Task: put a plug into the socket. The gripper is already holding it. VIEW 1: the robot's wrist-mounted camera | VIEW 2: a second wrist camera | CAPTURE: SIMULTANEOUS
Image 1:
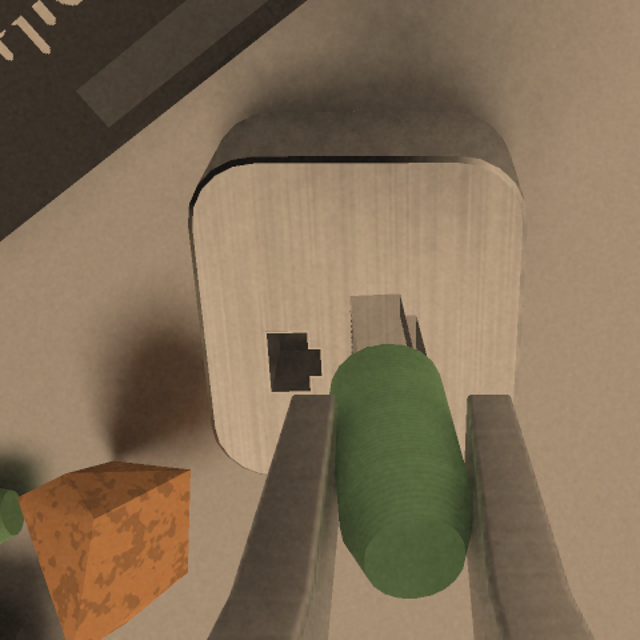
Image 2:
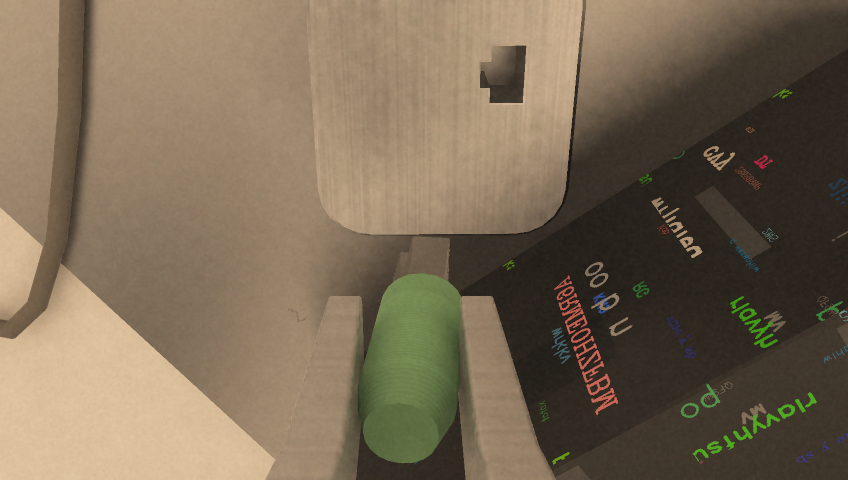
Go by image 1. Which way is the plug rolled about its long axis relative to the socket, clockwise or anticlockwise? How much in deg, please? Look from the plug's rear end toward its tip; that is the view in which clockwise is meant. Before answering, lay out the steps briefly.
Across its tip, its midline runs from [342, 334] to [407, 331]
Matched to the socket, that would run from [342, 334] to [407, 330]
So it's rolled about 0°
=> 0°
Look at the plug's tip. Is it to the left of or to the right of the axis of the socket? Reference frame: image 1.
right
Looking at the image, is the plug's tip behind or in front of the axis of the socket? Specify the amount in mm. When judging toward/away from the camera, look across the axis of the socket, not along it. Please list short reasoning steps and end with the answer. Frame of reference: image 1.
Image 1: tip at [375, 332], socket at [288, 362]
Image 2: tip at [430, 265], socket at [507, 74]
Let g be the gap along the axis, d the offset away from image 1's camera, and s the offset to the right in image 1
s ≈ 12.5 mm
In image 1 it looks -6.2 mm out along the axis: 0.51 g + 0.86 d - 0.06 s = -6.2
In image 2 it looks 24.3 mm out along the axis: 0.27 g - 0.77 d - 0.58 s = 24.3
Solving: g = 36.7 mm, d = -28.1 mm
=> in front, 28.1 mm
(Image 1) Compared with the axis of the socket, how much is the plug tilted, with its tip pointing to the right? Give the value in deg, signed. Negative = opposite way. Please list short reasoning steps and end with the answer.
Tip at [375, 332]
30 mm back along its center line: [398, 464]
If it were straight, that would be at [368, 465]
The difference has a component of 29.3 px to the right
At about 9.25 px/mm, that's 29.3 / 9.25 = 3.2 mm
Its rear end leans asin(3.2 / 30) = 6° that way, so its tip points to the left
=> -6
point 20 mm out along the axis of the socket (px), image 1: [276, 425]
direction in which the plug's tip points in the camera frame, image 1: [-0.12, -0.46, 0.88]
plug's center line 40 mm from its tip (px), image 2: [405, 407]
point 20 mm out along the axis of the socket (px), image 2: [520, 101]
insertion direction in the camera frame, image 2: [-0.01, -0.45, 0.89]
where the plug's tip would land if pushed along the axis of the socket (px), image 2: [427, 188]
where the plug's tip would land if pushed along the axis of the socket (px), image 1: [380, 229]
